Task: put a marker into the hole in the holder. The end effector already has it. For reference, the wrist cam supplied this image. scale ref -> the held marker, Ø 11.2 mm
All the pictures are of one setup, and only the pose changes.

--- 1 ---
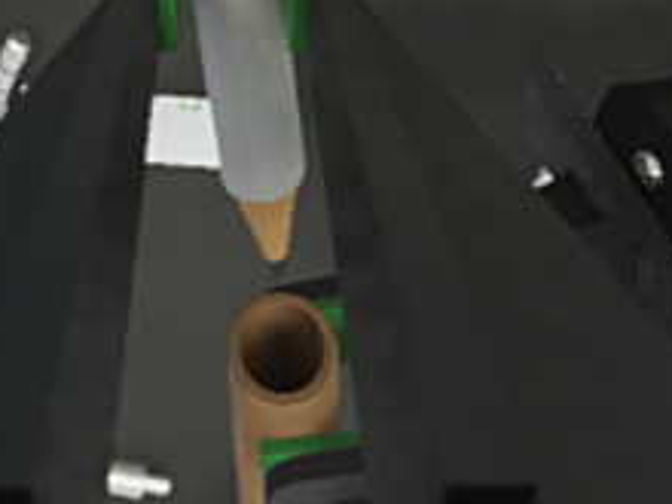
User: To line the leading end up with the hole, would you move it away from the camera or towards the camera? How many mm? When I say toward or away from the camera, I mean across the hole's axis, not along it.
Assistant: 3.7 mm towards

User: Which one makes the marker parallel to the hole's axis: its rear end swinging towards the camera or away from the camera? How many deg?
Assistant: 3.8 degrees towards

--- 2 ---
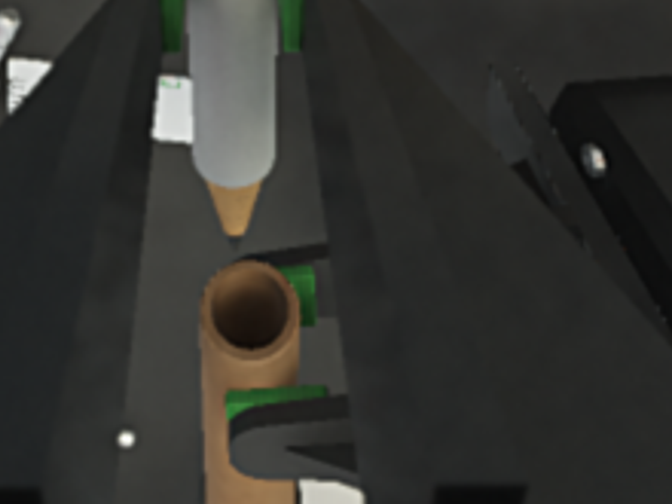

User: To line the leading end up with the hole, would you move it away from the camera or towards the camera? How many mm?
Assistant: 1.1 mm towards

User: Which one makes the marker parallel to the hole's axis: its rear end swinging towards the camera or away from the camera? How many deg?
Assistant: 0.0 degrees

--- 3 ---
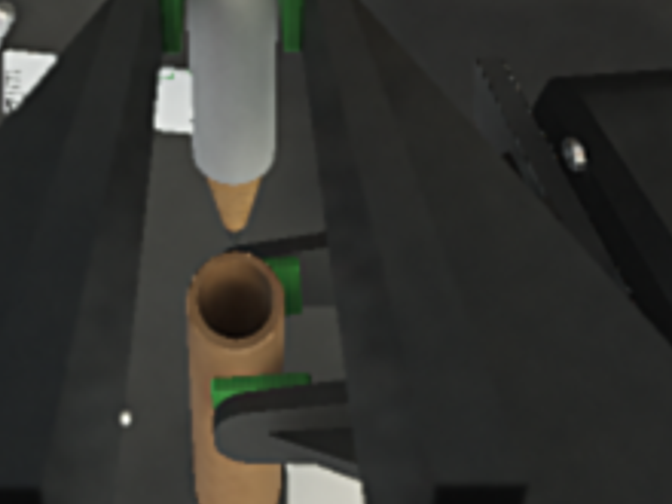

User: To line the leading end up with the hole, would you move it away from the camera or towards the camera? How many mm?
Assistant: 0.0 mm

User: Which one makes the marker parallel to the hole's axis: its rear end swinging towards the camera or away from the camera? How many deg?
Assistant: 0.0 degrees

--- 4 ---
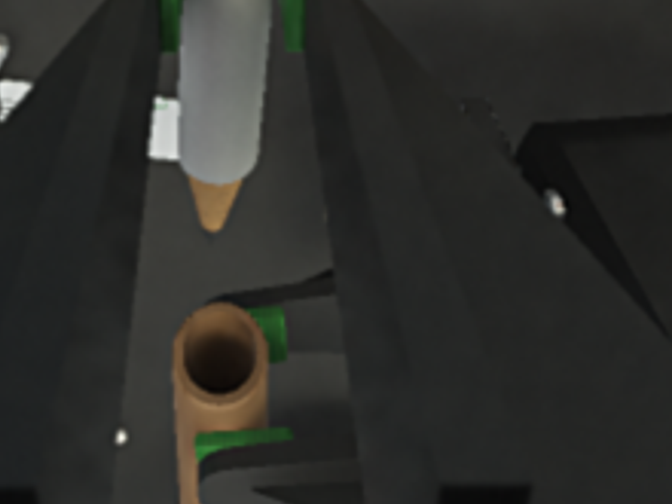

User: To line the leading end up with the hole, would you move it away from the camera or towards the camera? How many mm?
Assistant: 1.3 mm towards

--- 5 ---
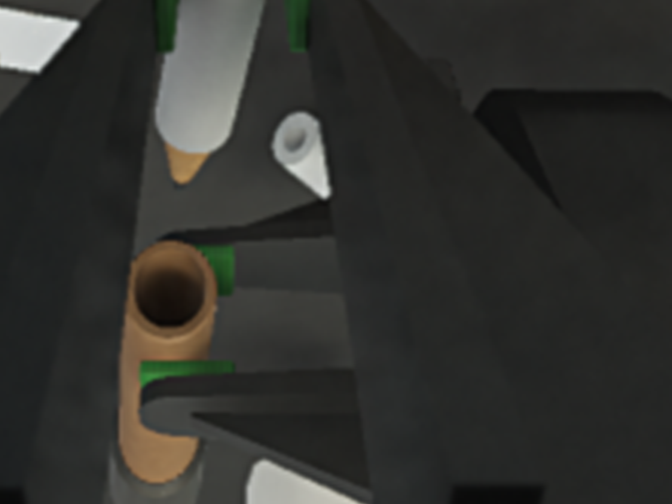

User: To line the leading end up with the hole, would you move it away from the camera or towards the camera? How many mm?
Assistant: 5.8 mm towards

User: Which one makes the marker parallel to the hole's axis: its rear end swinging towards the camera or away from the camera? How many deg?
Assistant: 3.5 degrees away

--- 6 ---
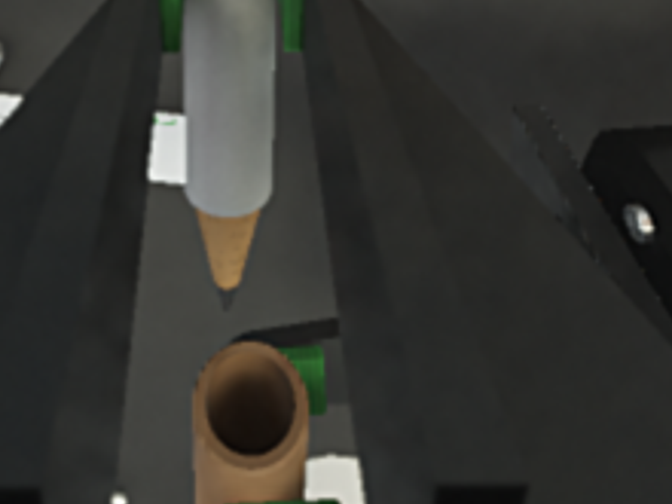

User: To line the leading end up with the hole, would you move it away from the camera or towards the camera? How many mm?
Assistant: 4.9 mm towards

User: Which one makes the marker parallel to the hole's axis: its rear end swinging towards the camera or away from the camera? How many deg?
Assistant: 9.1 degrees towards

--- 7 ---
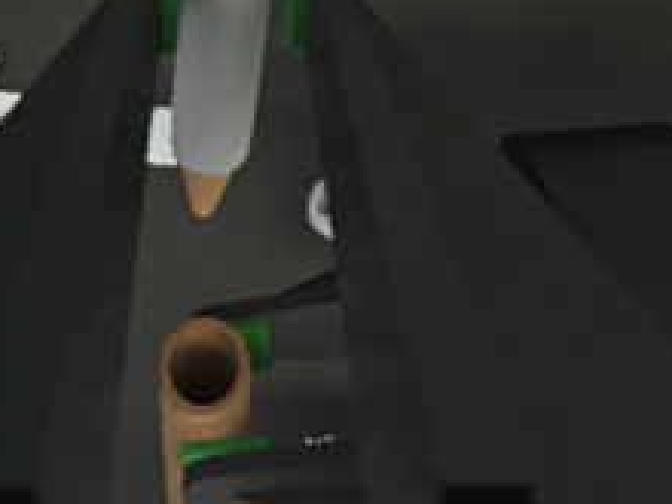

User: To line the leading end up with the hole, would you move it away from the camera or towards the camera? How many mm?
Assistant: 1.5 mm towards

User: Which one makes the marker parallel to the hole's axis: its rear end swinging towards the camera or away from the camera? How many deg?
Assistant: 2.2 degrees away

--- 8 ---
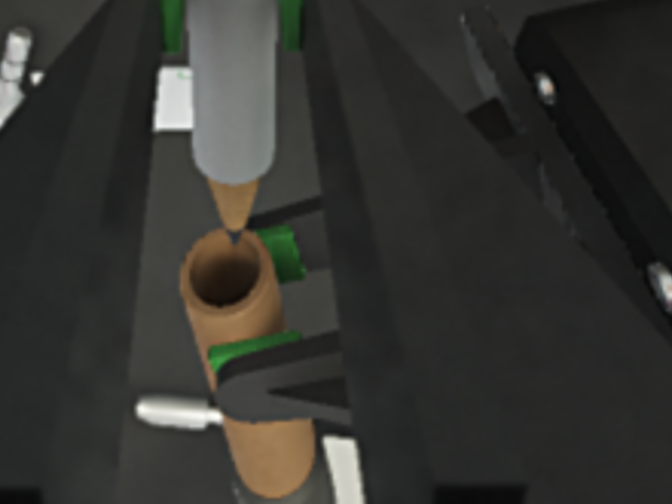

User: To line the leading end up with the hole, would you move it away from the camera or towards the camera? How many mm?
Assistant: 5.6 mm away

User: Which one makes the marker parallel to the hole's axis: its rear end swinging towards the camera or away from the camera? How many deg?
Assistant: 3.0 degrees away
